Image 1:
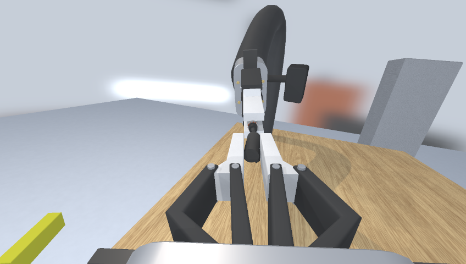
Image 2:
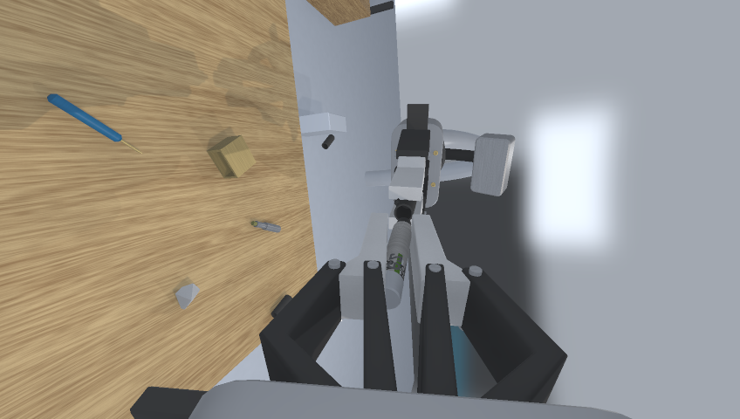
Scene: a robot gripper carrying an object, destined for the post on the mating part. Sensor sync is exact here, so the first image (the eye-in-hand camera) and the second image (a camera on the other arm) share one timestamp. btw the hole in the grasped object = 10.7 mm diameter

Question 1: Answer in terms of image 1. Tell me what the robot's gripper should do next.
Swing the object's tail end 7.1 deg right, pivoting on its leading end. Move the object 1.9 mm to the near side. Then slide it straight on.
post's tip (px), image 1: (253, 131)
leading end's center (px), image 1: (253, 137)
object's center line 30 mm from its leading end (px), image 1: (251, 153)
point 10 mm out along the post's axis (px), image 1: (253, 135)
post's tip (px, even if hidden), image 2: (404, 220)
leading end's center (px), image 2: (403, 213)
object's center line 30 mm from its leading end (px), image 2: (408, 201)
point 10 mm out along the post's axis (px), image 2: (406, 213)
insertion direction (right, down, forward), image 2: [-0.22, 0.41, -0.88]
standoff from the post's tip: 9.8 mm
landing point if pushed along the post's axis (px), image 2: (401, 219)
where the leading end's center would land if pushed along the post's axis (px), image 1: (253, 133)
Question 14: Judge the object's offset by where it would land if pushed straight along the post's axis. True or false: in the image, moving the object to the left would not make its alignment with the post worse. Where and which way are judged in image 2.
False
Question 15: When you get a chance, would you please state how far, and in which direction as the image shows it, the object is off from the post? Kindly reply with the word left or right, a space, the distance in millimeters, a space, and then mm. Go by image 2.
left 1.9 mm
